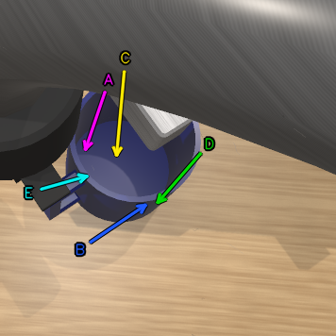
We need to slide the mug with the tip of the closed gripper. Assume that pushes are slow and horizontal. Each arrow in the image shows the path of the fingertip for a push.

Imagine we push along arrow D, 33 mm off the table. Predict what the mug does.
It slides, and turns clockwise by about 35° (seen from above).
